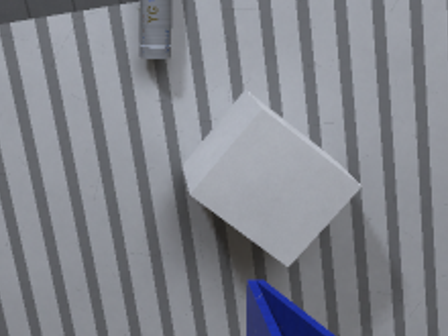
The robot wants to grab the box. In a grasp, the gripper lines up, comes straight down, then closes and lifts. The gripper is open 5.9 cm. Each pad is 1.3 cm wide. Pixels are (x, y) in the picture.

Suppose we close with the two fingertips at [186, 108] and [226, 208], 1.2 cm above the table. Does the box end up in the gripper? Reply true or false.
false
